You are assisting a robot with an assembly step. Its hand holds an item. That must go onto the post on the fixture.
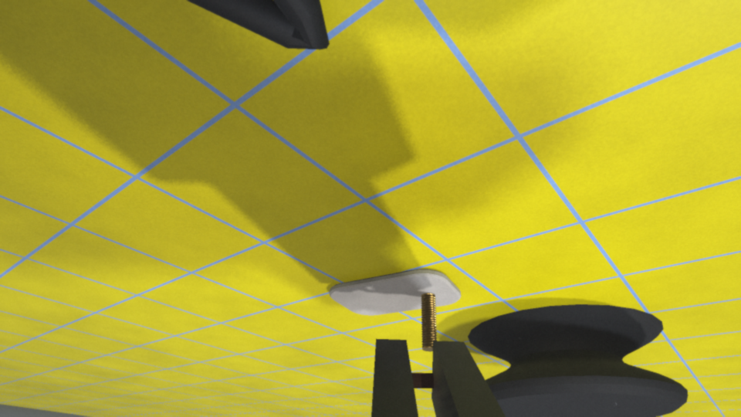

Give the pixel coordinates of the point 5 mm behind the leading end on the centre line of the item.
[419, 387]
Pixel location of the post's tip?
[429, 349]
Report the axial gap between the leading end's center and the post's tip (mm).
8.9 mm
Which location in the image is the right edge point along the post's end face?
[437, 349]
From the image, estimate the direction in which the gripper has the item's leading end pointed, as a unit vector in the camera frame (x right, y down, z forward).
[0.01, -0.94, 0.34]
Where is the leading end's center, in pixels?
[419, 372]
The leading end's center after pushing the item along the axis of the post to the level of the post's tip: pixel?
[418, 348]
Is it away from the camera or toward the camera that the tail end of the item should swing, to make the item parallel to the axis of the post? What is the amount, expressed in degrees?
Toward, 13 degrees
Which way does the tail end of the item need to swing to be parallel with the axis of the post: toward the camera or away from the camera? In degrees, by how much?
Toward, 13 degrees
